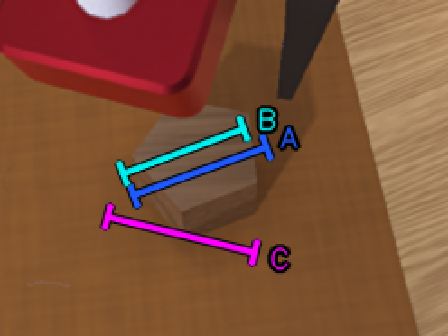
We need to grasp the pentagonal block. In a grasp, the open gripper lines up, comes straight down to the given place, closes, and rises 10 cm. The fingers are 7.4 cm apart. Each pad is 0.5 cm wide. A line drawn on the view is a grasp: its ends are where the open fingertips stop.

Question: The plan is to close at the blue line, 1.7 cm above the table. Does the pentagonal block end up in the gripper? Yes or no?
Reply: Yes
